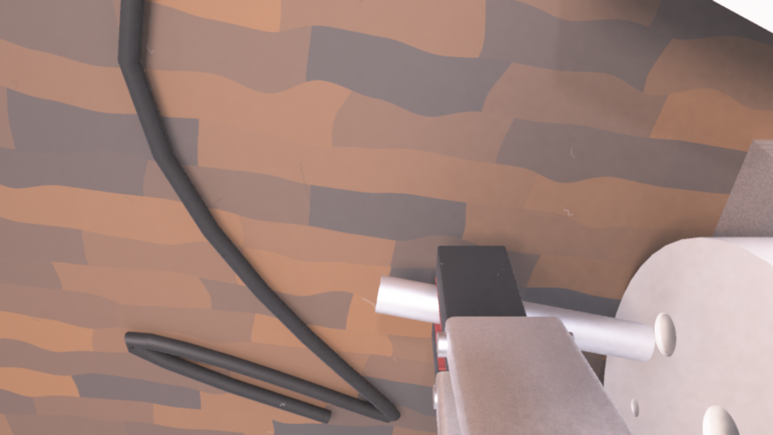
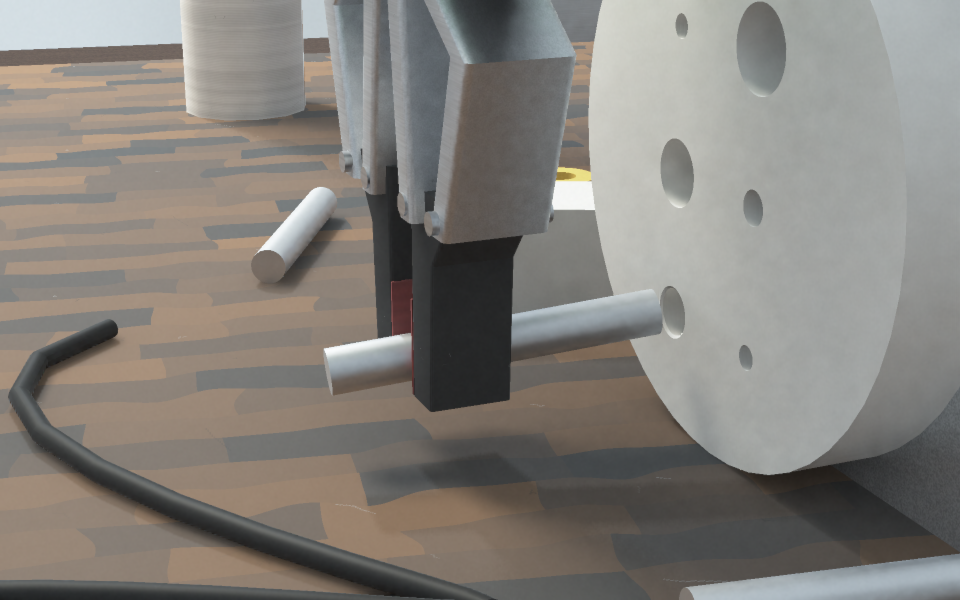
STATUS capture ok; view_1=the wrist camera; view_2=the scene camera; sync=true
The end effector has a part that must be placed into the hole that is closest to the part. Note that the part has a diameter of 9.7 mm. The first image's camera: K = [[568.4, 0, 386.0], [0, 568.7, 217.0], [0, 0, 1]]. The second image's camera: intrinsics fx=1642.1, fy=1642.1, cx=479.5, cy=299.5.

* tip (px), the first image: (645, 342)
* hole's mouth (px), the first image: (665, 334)
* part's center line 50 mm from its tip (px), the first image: (455, 307)
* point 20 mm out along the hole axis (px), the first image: (587, 334)
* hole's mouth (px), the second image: (672, 312)
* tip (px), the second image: (654, 311)
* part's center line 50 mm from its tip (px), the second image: (424, 354)
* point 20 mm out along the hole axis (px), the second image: (587, 324)
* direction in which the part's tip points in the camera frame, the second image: [0.97, -0.17, 0.18]
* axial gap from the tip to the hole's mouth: 5.2 mm
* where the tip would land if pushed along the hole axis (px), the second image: (676, 308)
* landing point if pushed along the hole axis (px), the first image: (665, 342)
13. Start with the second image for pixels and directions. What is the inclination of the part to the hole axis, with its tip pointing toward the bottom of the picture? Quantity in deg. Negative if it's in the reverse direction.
-2
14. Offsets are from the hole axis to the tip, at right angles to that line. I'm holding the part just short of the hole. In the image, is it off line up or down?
up
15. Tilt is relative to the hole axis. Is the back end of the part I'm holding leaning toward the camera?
No.
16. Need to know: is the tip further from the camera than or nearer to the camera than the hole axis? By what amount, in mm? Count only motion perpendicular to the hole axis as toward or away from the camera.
nearer, 2.1 mm
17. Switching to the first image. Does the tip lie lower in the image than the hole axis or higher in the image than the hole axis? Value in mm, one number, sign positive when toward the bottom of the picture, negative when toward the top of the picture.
2.2
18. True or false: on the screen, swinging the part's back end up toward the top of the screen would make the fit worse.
True
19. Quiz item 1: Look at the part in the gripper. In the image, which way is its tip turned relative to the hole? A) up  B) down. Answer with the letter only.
B
